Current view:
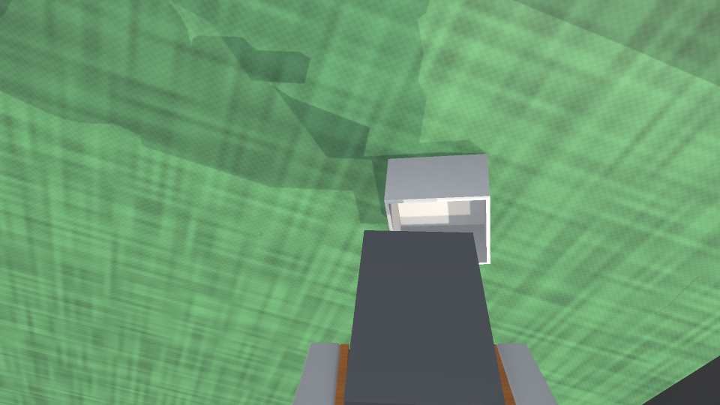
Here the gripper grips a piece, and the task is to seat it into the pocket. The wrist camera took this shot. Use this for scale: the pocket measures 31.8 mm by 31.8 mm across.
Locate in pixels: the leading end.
[416, 275]
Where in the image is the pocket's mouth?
[439, 234]
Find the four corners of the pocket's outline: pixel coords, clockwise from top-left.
[388, 203], [486, 199], [486, 262], [398, 264]
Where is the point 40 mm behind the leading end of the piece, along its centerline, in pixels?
[419, 373]
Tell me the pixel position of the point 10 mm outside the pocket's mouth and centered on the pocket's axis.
[439, 256]
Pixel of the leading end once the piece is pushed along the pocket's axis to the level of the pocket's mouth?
[419, 205]
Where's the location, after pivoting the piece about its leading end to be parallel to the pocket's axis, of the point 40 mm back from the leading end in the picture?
[411, 402]
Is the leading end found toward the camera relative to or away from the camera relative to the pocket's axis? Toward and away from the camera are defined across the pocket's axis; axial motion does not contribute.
toward
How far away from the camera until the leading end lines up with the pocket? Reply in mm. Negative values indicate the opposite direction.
14
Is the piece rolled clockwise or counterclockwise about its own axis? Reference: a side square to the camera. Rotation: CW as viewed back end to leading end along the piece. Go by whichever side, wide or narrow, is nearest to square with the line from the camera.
clockwise
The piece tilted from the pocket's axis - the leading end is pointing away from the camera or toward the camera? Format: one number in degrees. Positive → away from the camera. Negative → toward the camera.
17
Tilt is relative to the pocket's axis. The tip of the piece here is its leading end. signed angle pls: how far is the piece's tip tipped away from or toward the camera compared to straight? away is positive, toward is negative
+17°
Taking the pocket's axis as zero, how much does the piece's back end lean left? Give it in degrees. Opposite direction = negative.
-3
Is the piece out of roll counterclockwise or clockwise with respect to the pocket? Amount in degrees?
clockwise, 7°
